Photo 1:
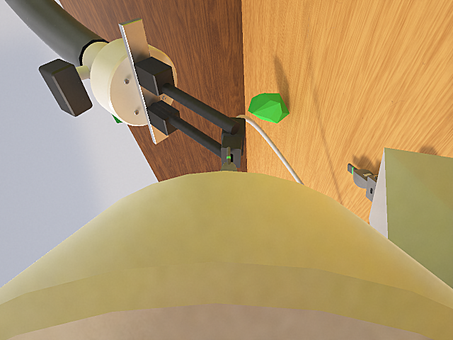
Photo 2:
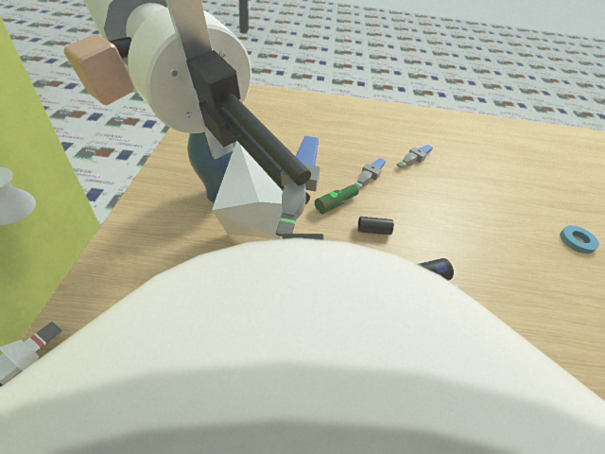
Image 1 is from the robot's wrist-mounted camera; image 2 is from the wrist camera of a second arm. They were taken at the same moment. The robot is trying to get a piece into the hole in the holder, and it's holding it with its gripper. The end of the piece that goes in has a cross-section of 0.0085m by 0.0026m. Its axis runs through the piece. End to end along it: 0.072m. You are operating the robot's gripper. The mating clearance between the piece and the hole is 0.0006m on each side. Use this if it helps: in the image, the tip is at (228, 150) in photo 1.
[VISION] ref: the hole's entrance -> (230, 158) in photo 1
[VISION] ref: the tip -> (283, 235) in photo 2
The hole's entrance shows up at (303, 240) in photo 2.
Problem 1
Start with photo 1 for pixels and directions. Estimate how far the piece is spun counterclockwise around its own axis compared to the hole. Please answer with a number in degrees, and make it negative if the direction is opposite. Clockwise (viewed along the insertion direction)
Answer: 0
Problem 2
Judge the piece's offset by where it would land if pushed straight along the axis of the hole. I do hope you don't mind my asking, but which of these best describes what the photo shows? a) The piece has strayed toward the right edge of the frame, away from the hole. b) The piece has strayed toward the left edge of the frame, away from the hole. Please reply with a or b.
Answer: b
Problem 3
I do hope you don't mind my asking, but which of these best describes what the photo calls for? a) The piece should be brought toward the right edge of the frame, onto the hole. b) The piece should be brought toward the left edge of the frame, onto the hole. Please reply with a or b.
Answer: a
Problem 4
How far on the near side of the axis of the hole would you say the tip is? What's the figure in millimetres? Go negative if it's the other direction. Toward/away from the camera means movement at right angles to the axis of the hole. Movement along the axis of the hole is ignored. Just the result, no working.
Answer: 10
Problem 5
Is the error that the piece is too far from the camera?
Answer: No
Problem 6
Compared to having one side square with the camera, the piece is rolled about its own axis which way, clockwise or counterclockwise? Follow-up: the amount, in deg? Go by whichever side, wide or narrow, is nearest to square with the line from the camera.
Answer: Can't tell exactly from this view: somewhere between 8° clockwise and 22° counterclockwise. A closer look or another angle would help.
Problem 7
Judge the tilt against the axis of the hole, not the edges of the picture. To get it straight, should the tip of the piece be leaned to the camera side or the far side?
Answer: Lean it 12° to the far side.
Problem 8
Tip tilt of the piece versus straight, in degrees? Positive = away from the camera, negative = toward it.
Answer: -12°
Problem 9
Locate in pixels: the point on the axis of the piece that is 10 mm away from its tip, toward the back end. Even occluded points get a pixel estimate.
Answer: (228, 162)
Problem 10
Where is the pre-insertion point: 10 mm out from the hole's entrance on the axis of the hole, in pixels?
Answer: (229, 168)
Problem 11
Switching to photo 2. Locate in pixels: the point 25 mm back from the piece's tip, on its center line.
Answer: (294, 197)
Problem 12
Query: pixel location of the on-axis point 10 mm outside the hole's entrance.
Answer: (303, 222)
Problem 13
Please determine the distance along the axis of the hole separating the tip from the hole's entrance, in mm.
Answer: 2
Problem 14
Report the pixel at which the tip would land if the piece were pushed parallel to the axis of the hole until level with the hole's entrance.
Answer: (283, 238)
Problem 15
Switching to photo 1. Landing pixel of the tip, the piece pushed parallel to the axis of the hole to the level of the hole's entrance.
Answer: (228, 148)
